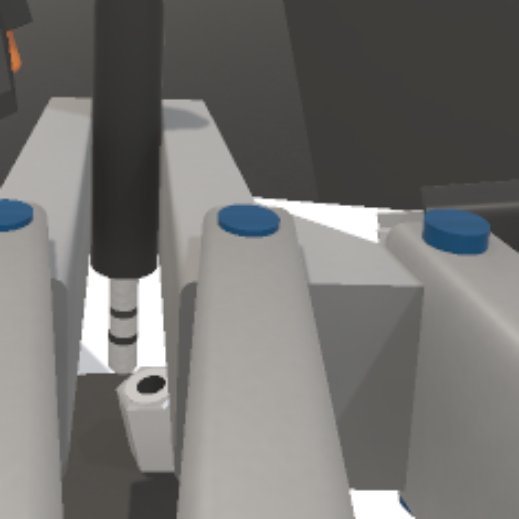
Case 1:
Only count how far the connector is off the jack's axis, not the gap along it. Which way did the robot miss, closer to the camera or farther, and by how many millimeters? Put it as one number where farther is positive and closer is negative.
-4.9 mm
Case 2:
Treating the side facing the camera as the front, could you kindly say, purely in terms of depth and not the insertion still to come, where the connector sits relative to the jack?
In front of it
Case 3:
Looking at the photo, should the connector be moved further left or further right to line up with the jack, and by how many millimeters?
Further right, 3.0 mm
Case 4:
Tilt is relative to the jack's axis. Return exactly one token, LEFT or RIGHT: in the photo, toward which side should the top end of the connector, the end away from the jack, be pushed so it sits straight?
LEFT
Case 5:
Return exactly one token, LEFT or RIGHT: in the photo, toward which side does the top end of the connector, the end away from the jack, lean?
RIGHT
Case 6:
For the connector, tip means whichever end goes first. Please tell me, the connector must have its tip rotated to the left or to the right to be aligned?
To the right.
